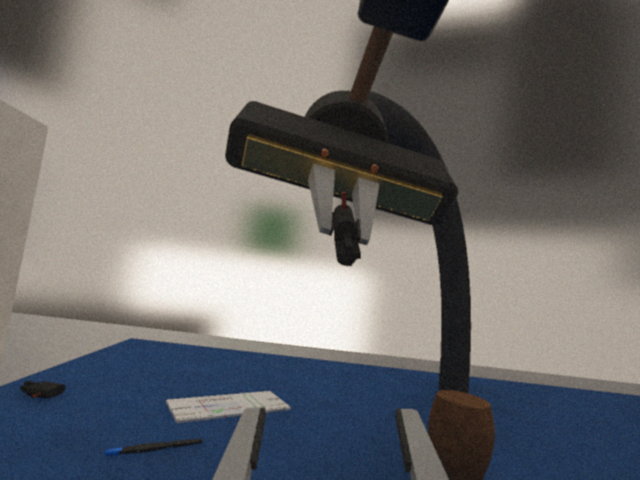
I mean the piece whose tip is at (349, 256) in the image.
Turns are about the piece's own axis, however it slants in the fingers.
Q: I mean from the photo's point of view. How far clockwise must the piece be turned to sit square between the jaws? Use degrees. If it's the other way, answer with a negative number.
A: 19
